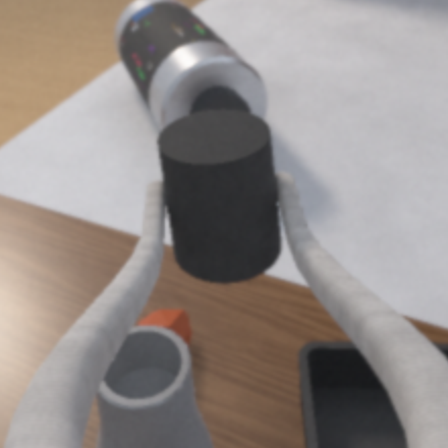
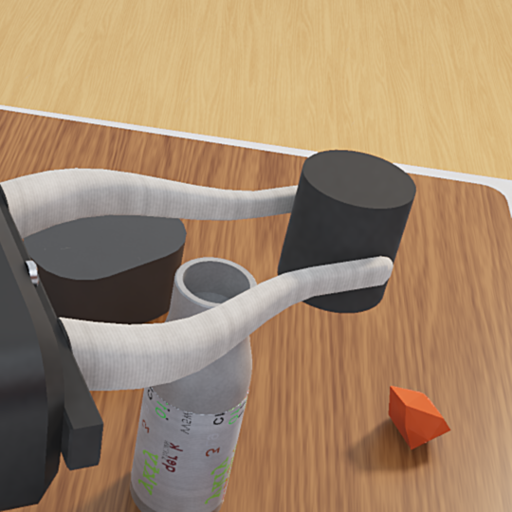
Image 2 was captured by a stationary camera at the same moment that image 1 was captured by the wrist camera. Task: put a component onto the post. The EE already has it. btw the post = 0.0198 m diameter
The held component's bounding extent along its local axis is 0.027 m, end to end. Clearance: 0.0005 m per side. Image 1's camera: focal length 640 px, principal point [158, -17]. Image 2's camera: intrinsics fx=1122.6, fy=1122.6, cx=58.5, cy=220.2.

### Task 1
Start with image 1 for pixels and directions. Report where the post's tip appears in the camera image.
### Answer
[141, 363]

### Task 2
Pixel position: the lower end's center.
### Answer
[227, 246]

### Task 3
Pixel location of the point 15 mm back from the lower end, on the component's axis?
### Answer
[219, 185]

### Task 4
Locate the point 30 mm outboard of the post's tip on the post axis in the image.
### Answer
[124, 235]

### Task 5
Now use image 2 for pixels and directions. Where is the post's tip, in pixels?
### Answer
[216, 281]

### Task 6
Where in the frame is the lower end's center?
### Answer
[329, 281]

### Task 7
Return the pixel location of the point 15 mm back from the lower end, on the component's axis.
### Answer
[345, 225]

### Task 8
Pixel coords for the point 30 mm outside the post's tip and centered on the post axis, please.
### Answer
[236, 177]

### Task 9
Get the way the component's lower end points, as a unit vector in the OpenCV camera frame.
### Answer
[-0.09, 0.83, 0.55]

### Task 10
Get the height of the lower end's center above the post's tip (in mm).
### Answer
12.3 mm

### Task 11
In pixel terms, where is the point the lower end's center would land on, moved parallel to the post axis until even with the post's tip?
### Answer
[318, 323]

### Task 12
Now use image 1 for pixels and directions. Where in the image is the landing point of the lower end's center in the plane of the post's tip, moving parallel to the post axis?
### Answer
[231, 293]

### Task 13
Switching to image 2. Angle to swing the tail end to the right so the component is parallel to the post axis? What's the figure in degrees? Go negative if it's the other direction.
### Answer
-1

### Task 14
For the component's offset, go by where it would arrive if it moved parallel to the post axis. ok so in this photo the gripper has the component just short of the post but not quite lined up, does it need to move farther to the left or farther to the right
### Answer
farther to the left

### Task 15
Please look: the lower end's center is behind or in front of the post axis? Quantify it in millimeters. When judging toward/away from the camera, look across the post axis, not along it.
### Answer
in front, 6.4 mm

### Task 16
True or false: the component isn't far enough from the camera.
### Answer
True

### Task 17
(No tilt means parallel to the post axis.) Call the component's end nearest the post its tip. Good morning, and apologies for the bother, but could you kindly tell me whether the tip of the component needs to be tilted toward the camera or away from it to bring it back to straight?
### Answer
Away

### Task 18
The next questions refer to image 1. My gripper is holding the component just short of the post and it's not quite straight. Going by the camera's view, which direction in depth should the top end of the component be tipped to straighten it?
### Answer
Toward the camera
